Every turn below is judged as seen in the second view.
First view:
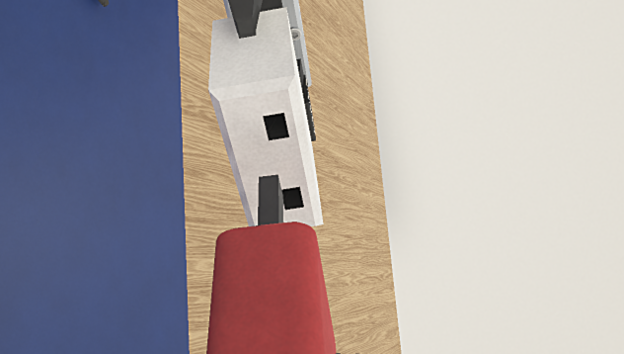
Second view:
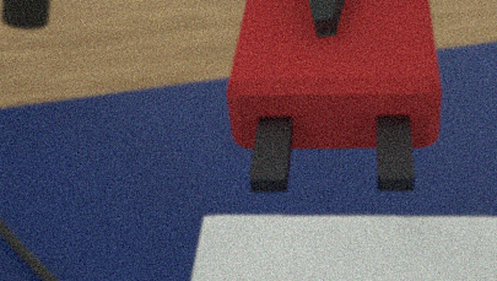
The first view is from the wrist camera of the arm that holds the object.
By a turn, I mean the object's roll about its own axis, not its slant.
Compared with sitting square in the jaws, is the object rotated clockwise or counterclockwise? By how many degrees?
clockwise, 8 degrees

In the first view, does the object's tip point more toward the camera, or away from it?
away
